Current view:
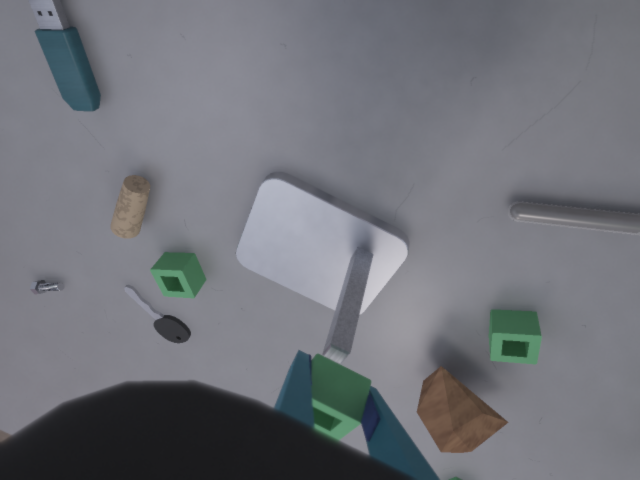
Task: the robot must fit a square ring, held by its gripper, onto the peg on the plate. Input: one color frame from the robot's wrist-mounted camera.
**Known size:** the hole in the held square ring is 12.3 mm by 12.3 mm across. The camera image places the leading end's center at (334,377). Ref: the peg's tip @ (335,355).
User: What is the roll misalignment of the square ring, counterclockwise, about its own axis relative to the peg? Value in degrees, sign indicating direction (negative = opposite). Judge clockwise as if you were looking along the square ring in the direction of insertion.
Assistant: 1

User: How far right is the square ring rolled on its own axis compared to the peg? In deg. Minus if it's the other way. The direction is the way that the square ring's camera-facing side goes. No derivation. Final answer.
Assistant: -1

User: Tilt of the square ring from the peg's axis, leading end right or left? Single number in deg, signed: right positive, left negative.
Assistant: 4

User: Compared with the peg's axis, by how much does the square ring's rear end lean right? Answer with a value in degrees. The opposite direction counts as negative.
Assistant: -4

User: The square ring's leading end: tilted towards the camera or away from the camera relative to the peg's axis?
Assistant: Towards

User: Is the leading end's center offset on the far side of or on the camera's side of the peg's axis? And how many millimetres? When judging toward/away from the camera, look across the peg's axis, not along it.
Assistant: Far side, 1 mm

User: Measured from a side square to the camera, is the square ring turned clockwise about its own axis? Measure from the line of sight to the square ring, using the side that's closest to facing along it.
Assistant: Yes
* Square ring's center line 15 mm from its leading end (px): (321,415)
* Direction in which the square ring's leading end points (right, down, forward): [0.31, -0.65, 0.69]
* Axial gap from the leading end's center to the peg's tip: 9 mm
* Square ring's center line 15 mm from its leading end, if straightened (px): (324,414)
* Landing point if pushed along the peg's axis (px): (339,357)
